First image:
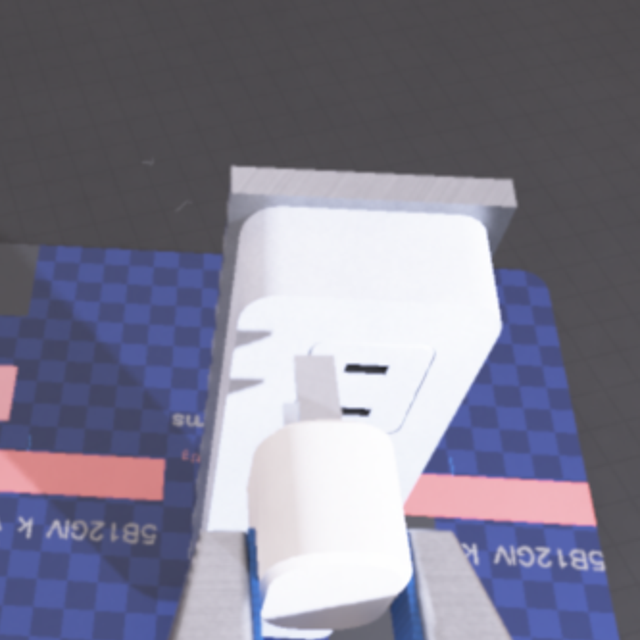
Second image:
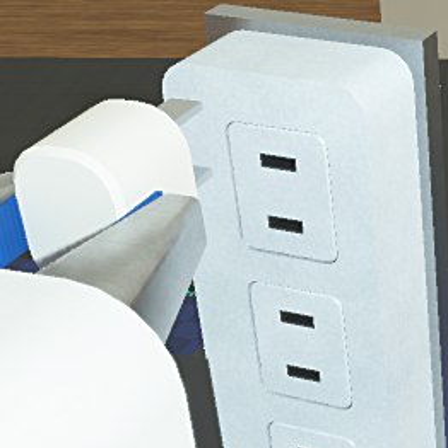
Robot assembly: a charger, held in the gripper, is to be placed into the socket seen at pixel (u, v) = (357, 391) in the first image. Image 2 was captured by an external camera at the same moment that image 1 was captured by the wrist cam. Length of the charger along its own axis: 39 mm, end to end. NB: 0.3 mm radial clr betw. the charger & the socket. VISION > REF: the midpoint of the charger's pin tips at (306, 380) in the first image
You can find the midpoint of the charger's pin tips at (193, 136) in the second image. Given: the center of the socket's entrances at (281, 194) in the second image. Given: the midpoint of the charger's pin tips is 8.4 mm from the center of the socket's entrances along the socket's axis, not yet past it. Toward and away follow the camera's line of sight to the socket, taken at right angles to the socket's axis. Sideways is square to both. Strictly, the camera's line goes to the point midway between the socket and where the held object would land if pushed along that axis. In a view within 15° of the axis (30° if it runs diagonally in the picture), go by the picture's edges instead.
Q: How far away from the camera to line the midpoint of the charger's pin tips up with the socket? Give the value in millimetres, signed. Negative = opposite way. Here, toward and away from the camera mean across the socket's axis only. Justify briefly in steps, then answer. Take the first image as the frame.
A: The first image: tip at (306, 380), socket at (357, 391)
The second image: tip at (193, 136), socket at (281, 194)
Let g be the gap along the axis, d the offset away from the first image's camera, and s the offset to the right in the first image
s ≈ -8.5 mm
In the first image it looks -2.5 mm out along the axis: 0.81 g + 0.59 d + 0.02 s = -2.5
In the second image it looks -17.6 mm across the axis (down is positive): 0.89 d + 0.45 s = -17.6
Solving: g = 8.4 mm, d = -15.5 mm
Answer: 15.5

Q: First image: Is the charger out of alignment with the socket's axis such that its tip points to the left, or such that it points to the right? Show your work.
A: Tip at (306, 380)
30 mm back along its center line: (323, 546)
If it were straight, that would be at (311, 545)
The difference has a component of 11.9 px to the right
At about 6.95 px/mm, that's 11.9 / 6.95 = 1.7 mm
Its rear end leans asin(1.7 / 30) = 3° that way, so its tip points to the left
Answer: Left

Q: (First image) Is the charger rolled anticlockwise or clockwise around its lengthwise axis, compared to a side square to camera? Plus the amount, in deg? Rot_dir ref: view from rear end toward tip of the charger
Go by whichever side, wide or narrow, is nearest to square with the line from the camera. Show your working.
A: Across its tip, its midline runs from (287, 380) to (325, 380)
Square to the camera, that would run from (287, 383) to (326, 377)
So it's rolled about 13° clockwise
Answer: Clockwise, 13°

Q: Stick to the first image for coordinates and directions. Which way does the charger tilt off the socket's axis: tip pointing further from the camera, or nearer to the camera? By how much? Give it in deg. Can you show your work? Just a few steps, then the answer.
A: Tip at (306, 380)
30 mm back along its center line: (323, 546)
If it were straight, that would be at (311, 545)
The difference has a component of 1.5 px further from the camera
At about 3.04 px/mm, that's 1.5 / 3.04 = 0.5 mm
Its rear end leans asin(0.5 / 30) = 1° that way, so its tip points nearer to the camera
Answer: Nearer, 1°

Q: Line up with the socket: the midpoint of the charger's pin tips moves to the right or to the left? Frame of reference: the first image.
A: Right

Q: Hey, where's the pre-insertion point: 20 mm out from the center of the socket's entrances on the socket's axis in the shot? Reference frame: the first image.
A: (364, 486)

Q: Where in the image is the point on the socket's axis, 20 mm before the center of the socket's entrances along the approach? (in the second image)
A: (224, 239)

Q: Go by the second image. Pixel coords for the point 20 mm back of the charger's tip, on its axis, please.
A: (133, 181)

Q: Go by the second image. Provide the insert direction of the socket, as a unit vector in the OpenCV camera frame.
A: [0.37, -0.52, 0.77]

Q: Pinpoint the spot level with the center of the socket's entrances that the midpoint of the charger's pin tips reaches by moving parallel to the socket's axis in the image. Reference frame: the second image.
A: (218, 119)

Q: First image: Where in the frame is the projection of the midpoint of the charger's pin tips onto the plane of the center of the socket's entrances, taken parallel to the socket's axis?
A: (305, 339)

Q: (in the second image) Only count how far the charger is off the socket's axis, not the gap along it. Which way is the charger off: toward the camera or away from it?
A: Away from the camera, 1.5 mm.

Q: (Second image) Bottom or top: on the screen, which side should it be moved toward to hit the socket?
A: bottom
